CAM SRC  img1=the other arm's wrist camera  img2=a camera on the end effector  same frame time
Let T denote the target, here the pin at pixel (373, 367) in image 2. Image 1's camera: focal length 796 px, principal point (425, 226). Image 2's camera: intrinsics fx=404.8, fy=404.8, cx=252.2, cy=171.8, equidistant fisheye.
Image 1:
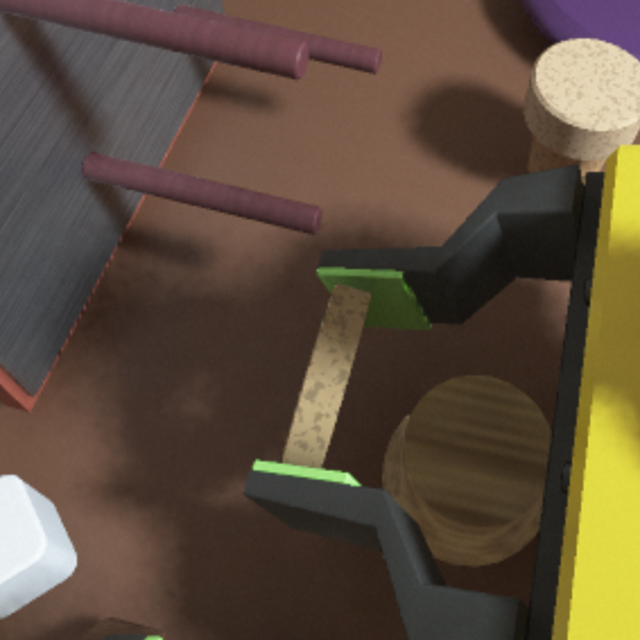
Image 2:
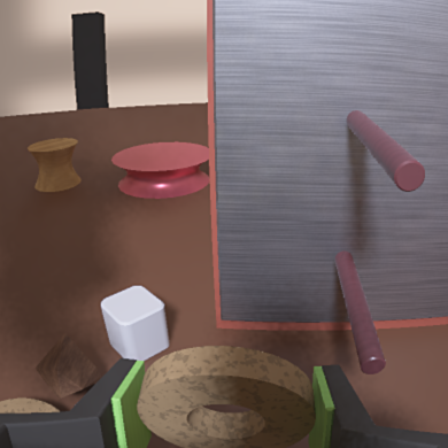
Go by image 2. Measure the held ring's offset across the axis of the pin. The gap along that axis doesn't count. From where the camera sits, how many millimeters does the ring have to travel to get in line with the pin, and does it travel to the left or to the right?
36.1 mm, to the right

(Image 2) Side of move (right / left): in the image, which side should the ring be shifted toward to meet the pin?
Right

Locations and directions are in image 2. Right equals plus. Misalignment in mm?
-36.1 mm

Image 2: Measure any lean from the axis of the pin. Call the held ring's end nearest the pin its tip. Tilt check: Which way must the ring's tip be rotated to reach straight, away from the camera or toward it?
The tip must be rotated 8° away from the camera.
